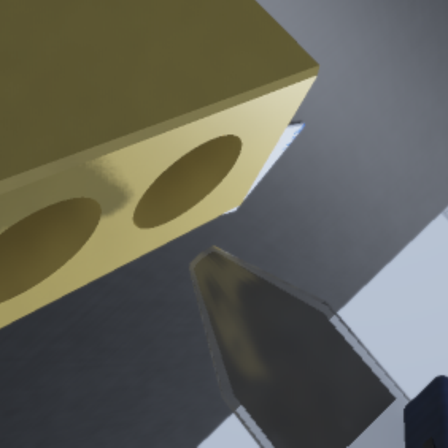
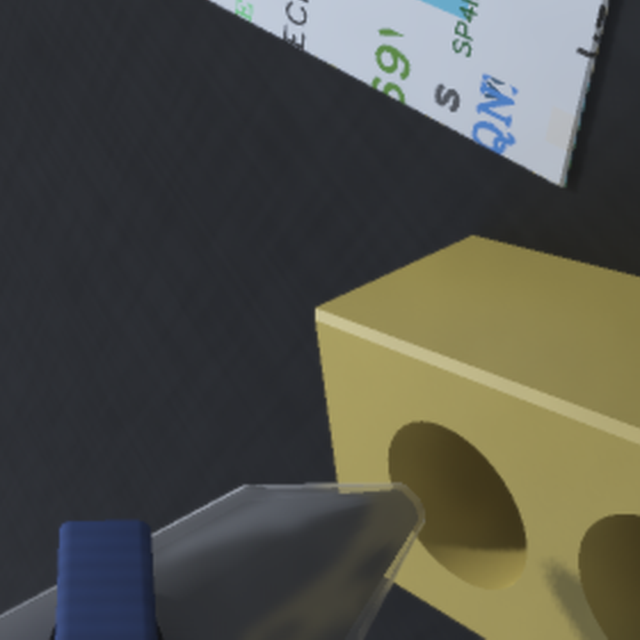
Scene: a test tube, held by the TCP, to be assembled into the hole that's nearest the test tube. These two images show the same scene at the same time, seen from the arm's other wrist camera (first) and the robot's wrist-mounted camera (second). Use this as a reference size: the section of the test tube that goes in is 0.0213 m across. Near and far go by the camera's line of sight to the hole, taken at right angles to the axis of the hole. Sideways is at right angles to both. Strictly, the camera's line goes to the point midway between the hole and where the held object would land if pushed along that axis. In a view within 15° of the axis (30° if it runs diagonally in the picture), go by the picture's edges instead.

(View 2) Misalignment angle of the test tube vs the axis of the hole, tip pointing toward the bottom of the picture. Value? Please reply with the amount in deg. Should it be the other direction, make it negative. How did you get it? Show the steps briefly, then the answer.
Tip at (408, 505)
30 mm back along its center line: (211, 622)
If it were straight, that would be at (211, 623)
The difference has a component of 0.8 px toward the top of the picture
At about 10.28 px/mm, that's 0.8 / 10.28 = 0.1 mm
Its rear end leans asin(0.1 / 30) = 0° that way
=> 0
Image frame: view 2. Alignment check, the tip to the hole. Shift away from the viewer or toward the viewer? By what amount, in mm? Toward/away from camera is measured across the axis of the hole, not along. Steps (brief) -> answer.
View 2: tip at (408, 505), hole at (453, 504)
View 1: tip at (202, 257), hole at (189, 182)
Let g be the gap along the axis, d the offset away from view 2's camera, and s the offset downward in view 2
s ≈ -2.6 mm
In view 2 it looks 4.5 mm out along the axis: 0.8 g + 0.6 d + 0.01 s = 4.5
In view 1 it looks -6.2 mm across the axis (right is positive): 1.0 d - 0.06 s = -6.2
Solving: g = 10.4 mm, d = -6.4 mm
=> away, 6.4 mm
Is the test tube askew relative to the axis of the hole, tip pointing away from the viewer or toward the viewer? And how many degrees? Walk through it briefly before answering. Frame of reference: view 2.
Tip at (408, 505)
30 mm back along its center line: (211, 622)
If it were straight, that would be at (211, 623)
The difference has a component of 0.5 px toward the viewer
At about 3.9 px/mm, that's 0.5 / 3.9 = 0.1 mm
Its rear end leans asin(0.1 / 30) = 0° that way
=> 0 deg
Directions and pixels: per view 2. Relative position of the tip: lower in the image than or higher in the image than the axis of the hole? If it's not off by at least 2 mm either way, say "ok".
higher
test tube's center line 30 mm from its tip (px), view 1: (321, 405)
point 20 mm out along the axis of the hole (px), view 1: (265, 272)
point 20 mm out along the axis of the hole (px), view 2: (338, 575)
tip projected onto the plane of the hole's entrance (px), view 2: (467, 469)
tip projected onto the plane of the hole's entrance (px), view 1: (164, 211)
